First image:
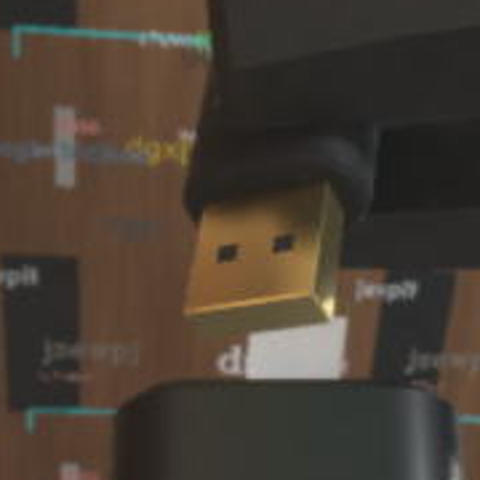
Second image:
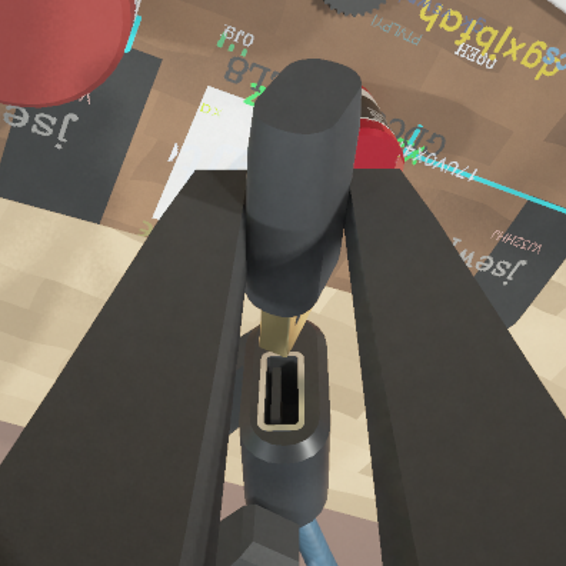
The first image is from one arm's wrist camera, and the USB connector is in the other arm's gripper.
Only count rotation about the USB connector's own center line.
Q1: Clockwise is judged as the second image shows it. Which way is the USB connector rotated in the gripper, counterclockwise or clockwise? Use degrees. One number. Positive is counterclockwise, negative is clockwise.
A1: -24
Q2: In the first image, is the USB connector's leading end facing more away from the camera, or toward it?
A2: toward
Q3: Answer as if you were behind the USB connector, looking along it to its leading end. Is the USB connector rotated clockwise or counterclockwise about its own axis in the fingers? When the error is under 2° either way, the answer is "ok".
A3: clockwise
